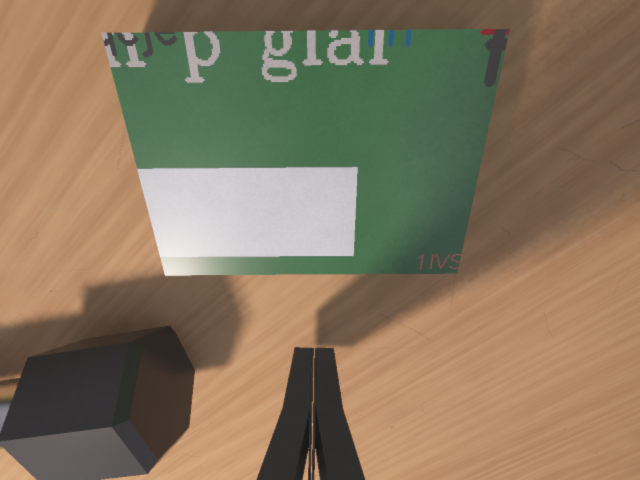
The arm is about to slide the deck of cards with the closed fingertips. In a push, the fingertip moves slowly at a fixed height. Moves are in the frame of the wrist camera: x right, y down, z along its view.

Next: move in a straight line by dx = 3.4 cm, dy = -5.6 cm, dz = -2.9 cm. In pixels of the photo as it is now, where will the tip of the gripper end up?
(425, 213)

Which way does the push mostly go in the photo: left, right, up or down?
up

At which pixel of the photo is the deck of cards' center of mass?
(309, 163)

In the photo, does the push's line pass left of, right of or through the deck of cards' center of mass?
Right of it

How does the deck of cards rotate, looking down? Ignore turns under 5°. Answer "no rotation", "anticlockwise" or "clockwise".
anticlockwise
